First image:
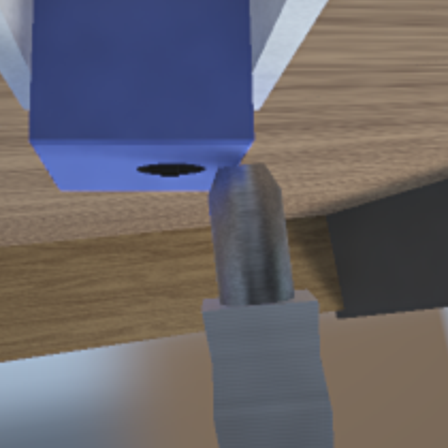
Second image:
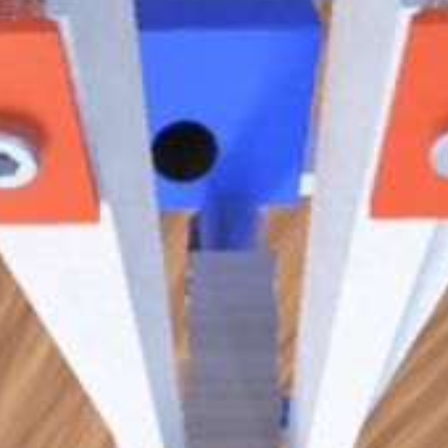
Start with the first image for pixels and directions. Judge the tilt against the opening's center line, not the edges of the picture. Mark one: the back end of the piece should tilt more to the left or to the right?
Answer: left

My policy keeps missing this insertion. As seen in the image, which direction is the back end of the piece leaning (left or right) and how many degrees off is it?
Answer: Right, 5.3 degrees

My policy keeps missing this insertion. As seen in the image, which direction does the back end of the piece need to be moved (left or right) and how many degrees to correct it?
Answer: Left, 5.3 degrees

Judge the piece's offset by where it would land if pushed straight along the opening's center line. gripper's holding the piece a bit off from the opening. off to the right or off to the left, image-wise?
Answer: to the right

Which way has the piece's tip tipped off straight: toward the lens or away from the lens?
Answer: Toward the lens, by 8.3°.

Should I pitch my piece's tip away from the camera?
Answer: Yes.

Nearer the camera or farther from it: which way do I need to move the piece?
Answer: Farther from it.
